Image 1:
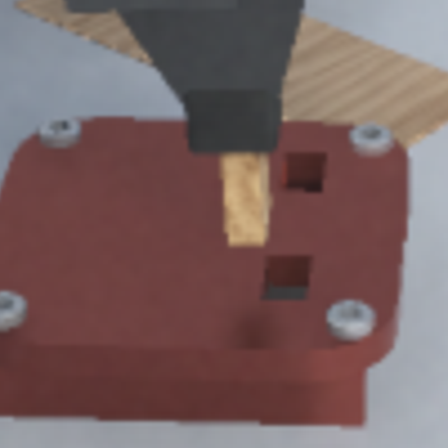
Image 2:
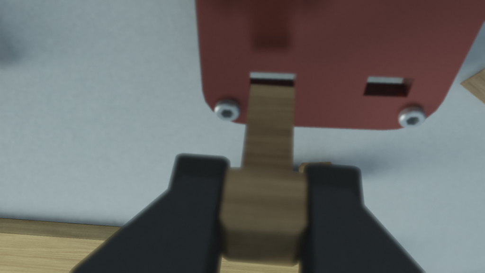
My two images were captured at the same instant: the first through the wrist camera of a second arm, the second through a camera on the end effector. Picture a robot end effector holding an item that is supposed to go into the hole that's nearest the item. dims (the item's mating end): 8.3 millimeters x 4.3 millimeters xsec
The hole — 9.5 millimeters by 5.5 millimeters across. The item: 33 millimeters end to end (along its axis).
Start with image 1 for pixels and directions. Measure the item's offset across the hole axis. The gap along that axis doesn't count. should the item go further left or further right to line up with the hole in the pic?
further right
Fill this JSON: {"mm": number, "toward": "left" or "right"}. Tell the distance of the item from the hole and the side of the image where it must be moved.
{"mm": 4.3, "toward": "right"}
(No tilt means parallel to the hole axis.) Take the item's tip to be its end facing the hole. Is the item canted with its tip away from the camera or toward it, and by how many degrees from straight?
Tip away from the camera, 3°
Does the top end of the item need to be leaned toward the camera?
No
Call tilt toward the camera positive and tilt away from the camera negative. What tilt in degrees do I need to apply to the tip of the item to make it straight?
+3°
